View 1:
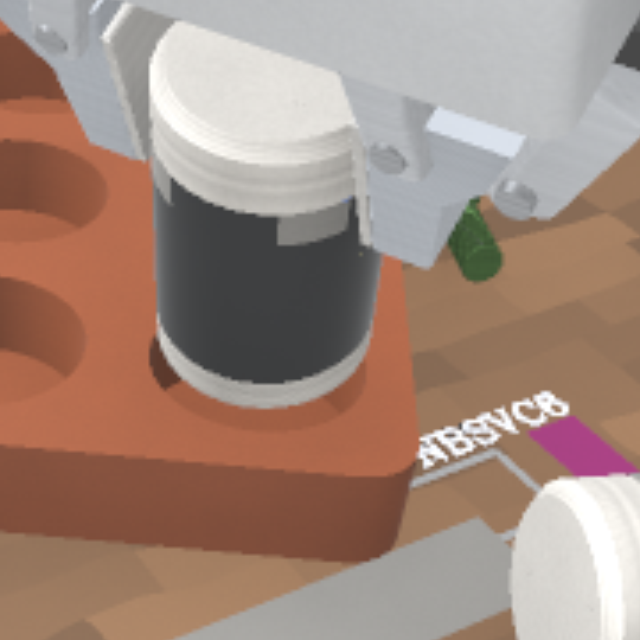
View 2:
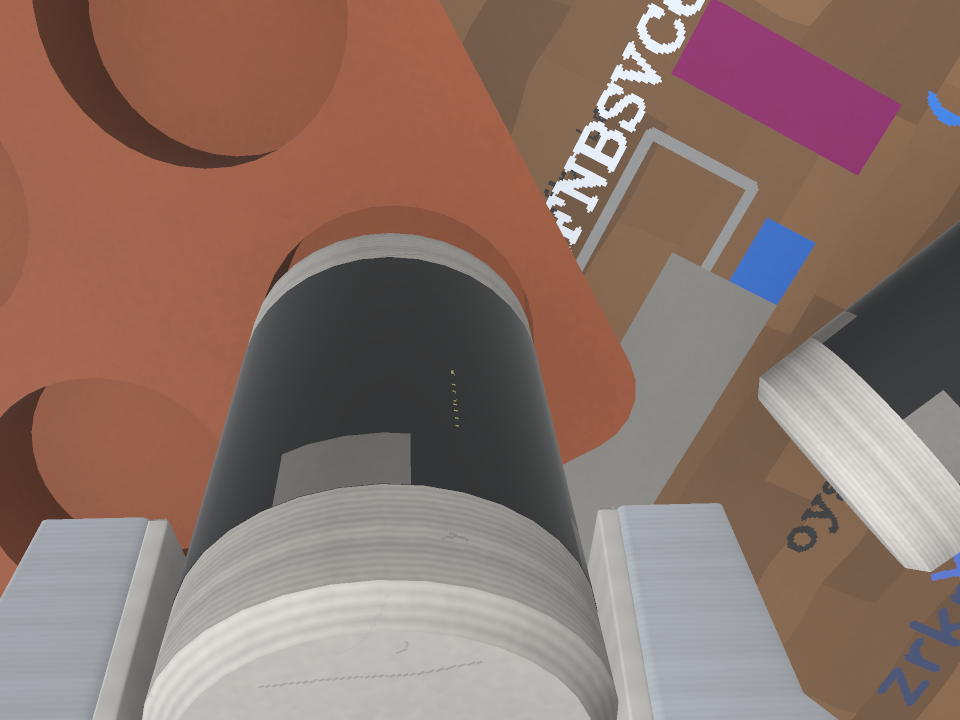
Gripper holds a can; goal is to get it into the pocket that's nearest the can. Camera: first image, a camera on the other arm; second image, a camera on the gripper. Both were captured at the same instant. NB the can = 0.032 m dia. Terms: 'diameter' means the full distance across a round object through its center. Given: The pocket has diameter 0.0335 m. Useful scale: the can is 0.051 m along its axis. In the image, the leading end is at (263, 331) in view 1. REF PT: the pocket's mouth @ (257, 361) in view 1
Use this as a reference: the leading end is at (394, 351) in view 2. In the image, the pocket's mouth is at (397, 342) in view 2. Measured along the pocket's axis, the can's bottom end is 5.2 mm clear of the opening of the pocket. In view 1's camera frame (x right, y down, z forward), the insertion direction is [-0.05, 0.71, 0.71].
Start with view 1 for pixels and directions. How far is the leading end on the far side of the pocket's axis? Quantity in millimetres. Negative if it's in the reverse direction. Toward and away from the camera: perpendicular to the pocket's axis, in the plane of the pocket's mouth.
+0.5
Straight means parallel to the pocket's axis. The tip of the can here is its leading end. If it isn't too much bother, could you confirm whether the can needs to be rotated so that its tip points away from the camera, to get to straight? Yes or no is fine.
No
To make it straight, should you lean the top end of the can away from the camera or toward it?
away
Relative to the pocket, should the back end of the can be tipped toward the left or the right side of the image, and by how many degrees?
Toward the right side, 3 degrees
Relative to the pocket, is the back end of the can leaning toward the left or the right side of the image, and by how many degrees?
Toward the left side, 3 degrees
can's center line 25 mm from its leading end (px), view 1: (269, 213)
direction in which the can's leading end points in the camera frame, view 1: [0.05, 0.52, 0.85]
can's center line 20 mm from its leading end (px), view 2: (392, 463)
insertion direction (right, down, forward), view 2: [-0.03, -0.32, 0.95]
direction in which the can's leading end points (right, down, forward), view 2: [-0.07, -0.55, 0.83]
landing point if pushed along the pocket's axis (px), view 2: (397, 338)
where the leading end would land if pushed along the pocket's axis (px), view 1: (259, 359)
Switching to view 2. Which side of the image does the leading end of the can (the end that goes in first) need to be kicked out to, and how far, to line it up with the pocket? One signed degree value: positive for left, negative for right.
-6°
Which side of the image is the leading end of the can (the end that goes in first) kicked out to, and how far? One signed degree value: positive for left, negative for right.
6°
